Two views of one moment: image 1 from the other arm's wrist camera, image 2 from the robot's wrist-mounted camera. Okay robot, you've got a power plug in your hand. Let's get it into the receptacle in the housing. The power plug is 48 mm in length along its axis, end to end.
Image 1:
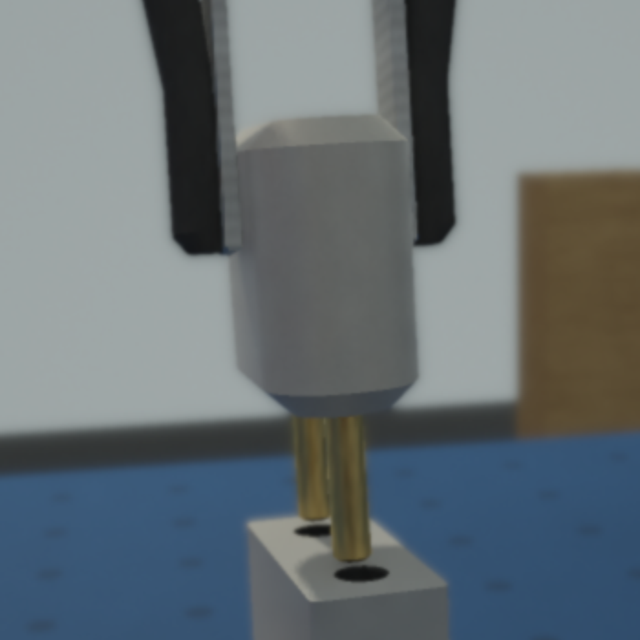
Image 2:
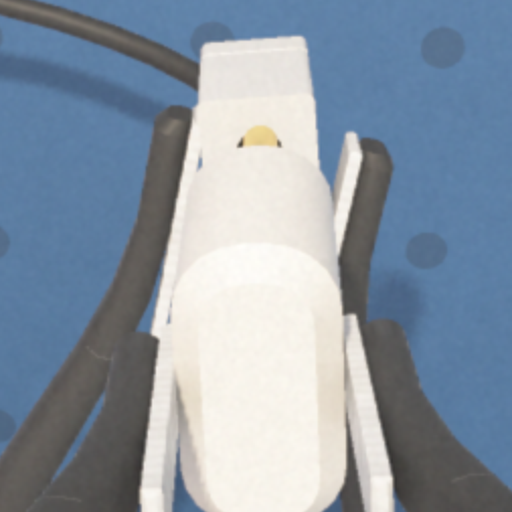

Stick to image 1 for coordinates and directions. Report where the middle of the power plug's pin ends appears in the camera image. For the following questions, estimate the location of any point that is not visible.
(333,537)
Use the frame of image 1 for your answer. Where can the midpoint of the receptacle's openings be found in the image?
(338,550)
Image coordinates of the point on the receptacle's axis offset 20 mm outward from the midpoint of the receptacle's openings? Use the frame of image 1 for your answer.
(332,380)
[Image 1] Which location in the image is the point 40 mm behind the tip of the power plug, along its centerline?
(310,192)
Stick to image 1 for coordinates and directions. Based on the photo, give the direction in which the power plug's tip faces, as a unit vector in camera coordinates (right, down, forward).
[0.06, 0.98, 0.18]
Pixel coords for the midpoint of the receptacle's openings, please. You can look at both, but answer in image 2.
(264,217)
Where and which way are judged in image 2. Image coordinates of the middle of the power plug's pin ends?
(263,206)
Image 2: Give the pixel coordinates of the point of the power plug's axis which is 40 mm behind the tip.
(260,366)
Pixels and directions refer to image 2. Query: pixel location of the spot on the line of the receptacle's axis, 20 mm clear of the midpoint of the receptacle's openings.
(267,290)
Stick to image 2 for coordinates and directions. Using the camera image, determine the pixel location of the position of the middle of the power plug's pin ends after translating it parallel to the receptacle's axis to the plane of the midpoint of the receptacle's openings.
(263,202)
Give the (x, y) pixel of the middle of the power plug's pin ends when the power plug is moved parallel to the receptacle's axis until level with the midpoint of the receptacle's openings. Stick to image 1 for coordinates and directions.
(333,546)
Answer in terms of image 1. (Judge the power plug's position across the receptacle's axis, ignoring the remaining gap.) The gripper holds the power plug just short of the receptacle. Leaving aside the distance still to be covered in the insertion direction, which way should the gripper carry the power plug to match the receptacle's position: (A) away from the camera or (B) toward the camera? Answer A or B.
B
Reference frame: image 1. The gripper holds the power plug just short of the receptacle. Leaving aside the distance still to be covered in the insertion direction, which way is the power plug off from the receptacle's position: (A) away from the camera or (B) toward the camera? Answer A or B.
A
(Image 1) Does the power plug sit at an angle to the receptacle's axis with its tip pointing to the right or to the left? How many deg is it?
right, 1.5 degrees
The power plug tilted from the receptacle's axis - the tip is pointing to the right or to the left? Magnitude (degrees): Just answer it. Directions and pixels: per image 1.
right, 1.5 degrees
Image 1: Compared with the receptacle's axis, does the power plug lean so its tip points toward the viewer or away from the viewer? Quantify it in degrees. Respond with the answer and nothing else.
toward, 0.2 degrees
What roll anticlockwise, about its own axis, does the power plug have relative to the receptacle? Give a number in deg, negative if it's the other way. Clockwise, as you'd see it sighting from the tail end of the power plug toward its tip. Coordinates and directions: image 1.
-1.9
